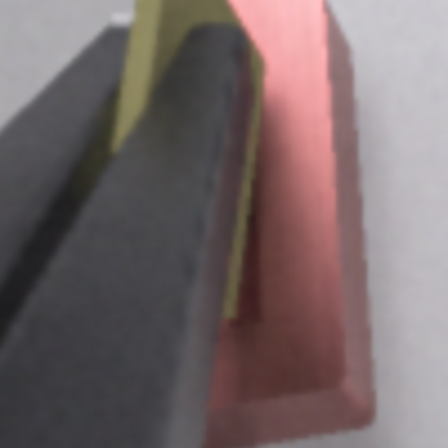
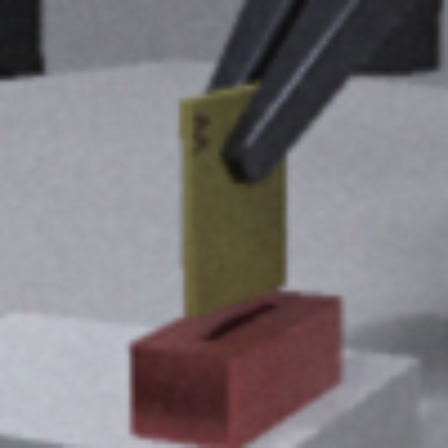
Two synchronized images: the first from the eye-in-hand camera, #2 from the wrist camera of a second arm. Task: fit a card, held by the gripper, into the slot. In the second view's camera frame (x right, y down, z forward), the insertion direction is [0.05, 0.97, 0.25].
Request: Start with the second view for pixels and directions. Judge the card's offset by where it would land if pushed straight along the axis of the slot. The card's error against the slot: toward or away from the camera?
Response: Away
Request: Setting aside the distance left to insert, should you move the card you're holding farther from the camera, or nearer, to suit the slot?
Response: Nearer
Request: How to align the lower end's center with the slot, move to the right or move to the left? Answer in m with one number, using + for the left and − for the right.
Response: -0.0004
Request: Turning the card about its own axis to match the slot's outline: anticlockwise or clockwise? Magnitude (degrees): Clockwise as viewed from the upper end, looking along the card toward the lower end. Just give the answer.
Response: anticlockwise, 10°
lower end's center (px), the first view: (239, 188)
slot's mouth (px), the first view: (237, 190)
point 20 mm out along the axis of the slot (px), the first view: (178, 108)
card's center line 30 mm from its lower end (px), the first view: (147, 57)
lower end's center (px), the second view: (236, 301)
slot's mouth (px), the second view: (239, 320)
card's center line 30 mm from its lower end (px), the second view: (234, 103)
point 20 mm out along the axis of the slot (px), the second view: (238, 189)
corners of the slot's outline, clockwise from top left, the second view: (194, 338), (265, 301), (281, 302), (210, 340)
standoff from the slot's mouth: 0.0026 m
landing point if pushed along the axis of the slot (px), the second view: (237, 318)
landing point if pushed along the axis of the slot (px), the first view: (246, 198)
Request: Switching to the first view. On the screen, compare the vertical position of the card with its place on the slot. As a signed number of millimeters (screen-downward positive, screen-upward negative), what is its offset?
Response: +0.7 mm
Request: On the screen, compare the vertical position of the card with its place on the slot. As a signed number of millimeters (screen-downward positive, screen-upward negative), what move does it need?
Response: -0.7 mm
